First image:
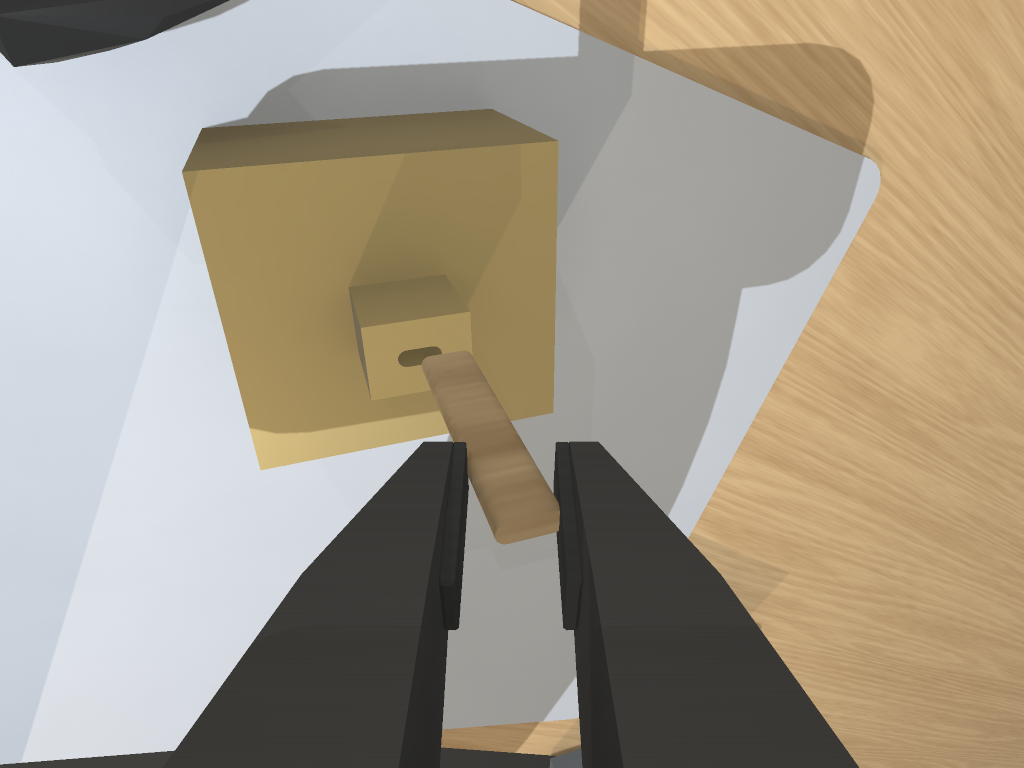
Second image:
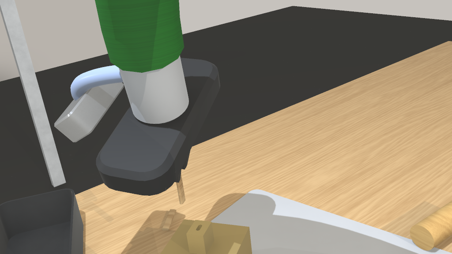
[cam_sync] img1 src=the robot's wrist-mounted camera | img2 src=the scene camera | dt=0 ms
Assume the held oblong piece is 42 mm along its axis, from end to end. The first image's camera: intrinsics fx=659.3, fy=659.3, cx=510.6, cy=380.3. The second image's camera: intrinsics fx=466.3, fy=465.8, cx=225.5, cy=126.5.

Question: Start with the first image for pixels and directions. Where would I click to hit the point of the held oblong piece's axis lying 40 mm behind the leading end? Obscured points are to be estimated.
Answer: (526, 517)
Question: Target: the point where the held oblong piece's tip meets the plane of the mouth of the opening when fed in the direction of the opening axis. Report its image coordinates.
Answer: (415, 299)
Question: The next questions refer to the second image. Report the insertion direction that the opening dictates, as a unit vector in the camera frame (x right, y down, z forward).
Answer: [0.11, 0.91, 0.40]
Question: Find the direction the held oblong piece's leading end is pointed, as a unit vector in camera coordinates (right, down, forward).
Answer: [0.11, 0.91, 0.40]
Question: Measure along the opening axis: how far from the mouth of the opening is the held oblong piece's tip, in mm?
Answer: 27.8 mm
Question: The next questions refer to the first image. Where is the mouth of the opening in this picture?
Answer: (420, 356)
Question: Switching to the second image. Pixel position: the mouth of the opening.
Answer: (199, 227)
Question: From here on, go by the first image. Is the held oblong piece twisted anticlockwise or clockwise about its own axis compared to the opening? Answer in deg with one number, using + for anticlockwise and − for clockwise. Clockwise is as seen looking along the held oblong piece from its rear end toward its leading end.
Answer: 0.0
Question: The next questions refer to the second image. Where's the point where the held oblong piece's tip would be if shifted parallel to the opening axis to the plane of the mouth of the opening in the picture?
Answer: (186, 226)
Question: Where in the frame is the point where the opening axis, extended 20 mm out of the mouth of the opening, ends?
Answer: (196, 210)
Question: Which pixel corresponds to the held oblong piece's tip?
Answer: (182, 201)
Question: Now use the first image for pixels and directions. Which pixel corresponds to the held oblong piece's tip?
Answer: (447, 362)
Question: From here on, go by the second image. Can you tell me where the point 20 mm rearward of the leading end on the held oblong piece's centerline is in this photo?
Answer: (179, 183)
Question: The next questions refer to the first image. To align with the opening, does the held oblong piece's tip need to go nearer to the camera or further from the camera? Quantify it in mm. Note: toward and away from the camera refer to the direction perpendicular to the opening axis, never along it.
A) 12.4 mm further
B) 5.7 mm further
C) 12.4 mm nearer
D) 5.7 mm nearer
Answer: A
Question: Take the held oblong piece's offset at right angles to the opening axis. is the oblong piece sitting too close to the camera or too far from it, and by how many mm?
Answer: too close to the camera, 12.4 mm
